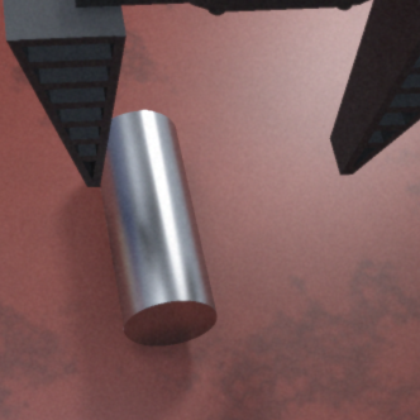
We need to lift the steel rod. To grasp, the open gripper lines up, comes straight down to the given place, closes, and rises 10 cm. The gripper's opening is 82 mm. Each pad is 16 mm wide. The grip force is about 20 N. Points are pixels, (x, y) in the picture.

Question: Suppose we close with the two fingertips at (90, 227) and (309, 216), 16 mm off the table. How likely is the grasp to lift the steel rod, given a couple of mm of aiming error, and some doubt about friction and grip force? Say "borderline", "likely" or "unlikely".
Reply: likely
